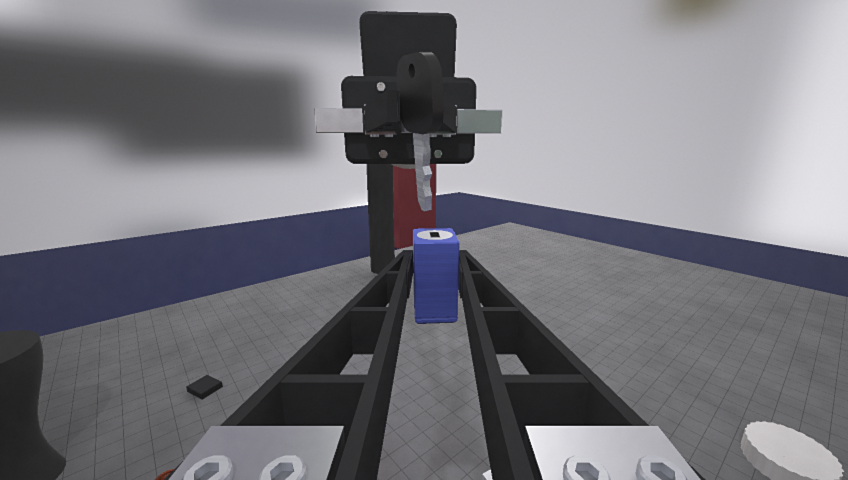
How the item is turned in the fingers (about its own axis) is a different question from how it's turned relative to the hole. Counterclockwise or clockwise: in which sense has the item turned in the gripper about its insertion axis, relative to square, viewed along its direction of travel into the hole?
Counterclockwise

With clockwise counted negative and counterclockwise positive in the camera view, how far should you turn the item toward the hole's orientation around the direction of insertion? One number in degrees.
-26°

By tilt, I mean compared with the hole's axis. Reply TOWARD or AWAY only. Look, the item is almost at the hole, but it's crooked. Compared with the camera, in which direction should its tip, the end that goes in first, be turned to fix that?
TOWARD

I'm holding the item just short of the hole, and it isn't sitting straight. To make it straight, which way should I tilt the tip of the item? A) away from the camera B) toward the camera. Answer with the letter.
B

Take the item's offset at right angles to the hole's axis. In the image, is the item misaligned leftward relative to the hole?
Yes

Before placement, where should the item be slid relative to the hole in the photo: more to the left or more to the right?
It should be slid more to the right.

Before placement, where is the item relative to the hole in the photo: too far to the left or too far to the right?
It's too far to the left.

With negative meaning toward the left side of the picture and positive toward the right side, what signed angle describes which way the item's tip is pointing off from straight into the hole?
+3°

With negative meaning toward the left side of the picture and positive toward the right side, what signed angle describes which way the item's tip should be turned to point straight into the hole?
-3°

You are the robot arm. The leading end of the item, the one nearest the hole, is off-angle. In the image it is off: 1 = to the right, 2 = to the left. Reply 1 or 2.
1
